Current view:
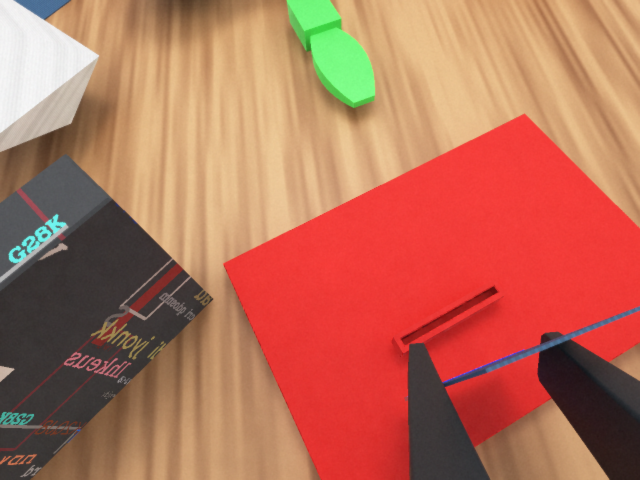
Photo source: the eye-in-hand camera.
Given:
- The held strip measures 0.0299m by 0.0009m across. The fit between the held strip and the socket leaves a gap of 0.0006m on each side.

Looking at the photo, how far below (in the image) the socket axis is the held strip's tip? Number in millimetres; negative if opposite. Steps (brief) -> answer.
Tip at (457, 378), socket at (450, 314)
Gap along the axis ≈ 1.7 mm
Pushed straight in, it lands at (455, 379)
Its miss has a component of 64.6 px toward the bottom of the picture
Scale that way ≈ 3.82 px/mm
Offset = 64.6 / 3.82 = 16.9 mm
So: +16.9
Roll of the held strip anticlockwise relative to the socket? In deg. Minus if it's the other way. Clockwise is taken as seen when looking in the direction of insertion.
-8
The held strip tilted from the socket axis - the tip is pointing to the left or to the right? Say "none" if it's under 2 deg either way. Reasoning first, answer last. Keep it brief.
Tip at (457, 378)
50 mm back along its center line: (570, 336)
If it were straight, that would be at (532, 336)
The difference has a component of 38.5 px to the right
At about 6.89 px/mm, that's 38.5 / 6.89 = 5.6 mm
Its back end leans asin(5.6 / 50) = 6° that way, so its tip points to the left
So: Left
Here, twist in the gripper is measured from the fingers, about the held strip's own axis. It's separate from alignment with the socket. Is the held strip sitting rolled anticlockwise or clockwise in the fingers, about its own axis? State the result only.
Anticlockwise
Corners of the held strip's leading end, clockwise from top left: (405, 397), (504, 356), (506, 360), (406, 400)
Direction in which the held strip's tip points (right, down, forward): [-0.05, 0.44, 0.90]
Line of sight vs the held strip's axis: 21 deg
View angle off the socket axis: 20 deg
